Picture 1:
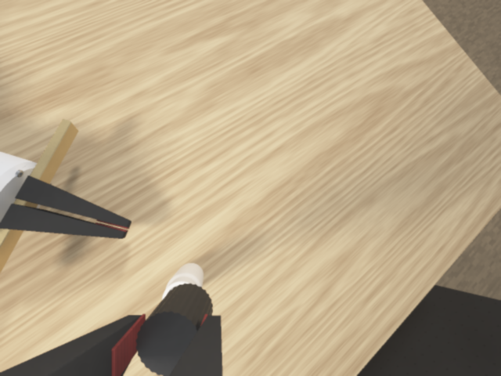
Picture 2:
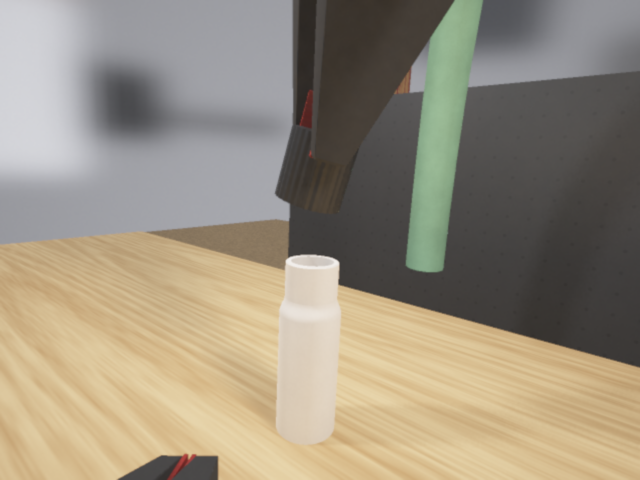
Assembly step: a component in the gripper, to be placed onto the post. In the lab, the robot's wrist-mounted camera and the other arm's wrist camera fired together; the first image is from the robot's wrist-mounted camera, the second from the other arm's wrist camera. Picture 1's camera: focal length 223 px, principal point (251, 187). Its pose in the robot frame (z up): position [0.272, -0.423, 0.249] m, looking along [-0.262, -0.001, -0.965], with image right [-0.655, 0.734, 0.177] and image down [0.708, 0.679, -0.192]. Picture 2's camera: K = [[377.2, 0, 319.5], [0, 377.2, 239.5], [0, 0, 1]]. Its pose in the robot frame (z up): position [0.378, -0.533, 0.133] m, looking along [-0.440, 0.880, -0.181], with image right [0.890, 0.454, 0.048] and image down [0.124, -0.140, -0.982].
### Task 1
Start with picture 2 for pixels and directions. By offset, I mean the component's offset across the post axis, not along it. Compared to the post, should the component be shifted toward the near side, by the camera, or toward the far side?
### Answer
Toward the near side, 6.3 mm.
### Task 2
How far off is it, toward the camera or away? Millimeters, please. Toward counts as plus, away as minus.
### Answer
-6.3 mm
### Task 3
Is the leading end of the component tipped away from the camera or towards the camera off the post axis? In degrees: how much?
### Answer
Away, 7.9 deg
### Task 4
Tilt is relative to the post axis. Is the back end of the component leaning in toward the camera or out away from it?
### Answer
toward
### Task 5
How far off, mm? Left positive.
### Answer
3.1 mm
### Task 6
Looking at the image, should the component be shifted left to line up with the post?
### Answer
No
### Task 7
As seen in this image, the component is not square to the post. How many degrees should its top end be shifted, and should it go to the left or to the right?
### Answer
13.5 degrees, to the left
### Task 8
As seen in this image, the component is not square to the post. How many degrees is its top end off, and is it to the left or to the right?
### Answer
13.5 degrees, to the right
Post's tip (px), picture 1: (179, 299)
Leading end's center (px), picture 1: (188, 308)
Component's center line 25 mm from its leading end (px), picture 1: (169, 341)
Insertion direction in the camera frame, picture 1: [-0.18, 0.19, 0.97]
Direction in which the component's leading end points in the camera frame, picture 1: [0.01, 0.00, 1.00]
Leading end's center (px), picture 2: (307, 201)
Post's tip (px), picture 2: (312, 261)
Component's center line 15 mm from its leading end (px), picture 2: (318, 164)
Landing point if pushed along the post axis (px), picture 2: (304, 257)
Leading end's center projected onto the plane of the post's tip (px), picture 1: (191, 296)
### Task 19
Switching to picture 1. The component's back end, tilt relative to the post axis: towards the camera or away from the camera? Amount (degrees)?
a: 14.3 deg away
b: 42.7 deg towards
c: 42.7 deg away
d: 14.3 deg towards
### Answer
a
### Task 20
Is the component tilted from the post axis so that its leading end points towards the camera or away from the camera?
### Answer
Towards
